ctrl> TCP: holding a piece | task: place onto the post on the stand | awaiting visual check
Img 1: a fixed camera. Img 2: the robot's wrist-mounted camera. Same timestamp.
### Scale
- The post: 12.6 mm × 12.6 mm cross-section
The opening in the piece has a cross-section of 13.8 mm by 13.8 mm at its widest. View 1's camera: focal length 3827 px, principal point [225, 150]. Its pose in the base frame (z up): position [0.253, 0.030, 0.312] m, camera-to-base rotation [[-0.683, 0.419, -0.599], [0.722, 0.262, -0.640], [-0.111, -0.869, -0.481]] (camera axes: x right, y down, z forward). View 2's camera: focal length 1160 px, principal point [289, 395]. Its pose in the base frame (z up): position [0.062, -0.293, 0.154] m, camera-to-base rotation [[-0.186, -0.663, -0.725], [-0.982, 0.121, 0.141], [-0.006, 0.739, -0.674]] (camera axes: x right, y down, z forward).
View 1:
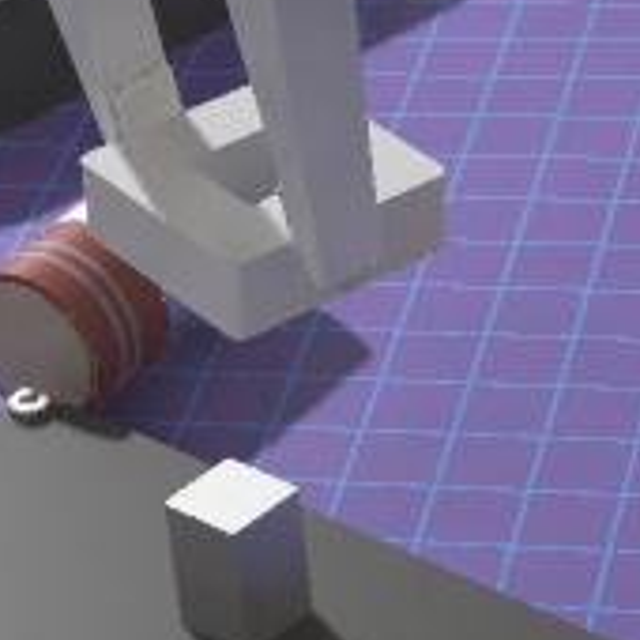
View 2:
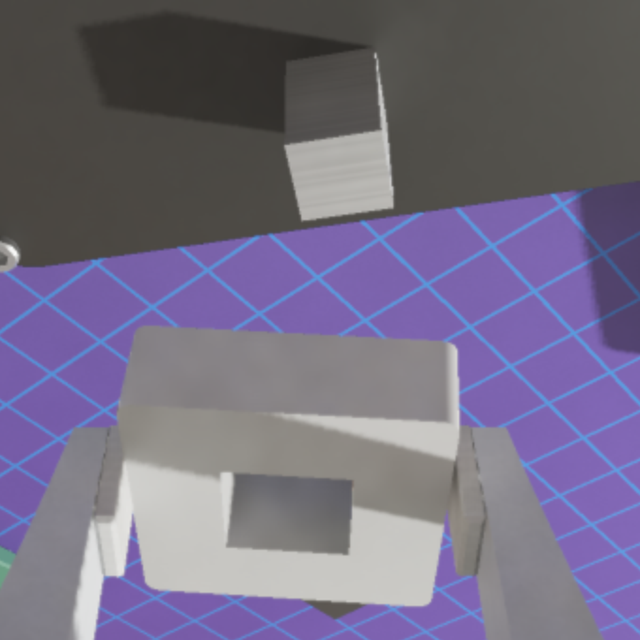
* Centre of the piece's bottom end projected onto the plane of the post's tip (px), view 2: [295, 216]
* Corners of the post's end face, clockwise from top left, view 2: [284, 145], [381, 130], [393, 207], [302, 220]
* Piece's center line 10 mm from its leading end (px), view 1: [261, 172]
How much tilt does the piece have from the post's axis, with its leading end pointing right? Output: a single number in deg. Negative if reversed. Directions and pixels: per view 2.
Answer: 4
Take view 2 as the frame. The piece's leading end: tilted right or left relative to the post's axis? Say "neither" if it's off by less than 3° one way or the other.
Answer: Right
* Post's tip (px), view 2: [340, 177]
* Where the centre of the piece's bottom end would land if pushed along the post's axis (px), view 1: [297, 493]
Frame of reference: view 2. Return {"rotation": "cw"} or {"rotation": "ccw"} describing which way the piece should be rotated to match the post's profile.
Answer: {"rotation": "ccw"}
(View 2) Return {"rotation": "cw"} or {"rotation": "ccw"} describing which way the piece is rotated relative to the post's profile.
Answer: {"rotation": "cw"}
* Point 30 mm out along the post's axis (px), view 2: [346, 337]
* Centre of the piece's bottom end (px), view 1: [266, 239]
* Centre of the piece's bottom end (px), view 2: [294, 434]
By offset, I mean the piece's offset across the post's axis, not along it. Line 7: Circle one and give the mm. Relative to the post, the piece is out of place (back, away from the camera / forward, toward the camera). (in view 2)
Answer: Back, away from the camera, 6.4 mm
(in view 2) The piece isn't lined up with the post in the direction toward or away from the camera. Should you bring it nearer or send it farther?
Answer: Nearer
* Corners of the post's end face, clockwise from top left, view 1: [164, 502], [229, 458], [298, 488], [233, 533]
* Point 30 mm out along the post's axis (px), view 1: [205, 302]
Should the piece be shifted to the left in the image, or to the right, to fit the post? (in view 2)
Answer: It should be shifted to the right.
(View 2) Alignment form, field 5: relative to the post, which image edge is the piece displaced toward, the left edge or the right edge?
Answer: Left edge
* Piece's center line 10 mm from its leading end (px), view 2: [287, 506]
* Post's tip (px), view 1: [231, 495]
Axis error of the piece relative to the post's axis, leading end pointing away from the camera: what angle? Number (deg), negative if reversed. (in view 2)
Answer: -1
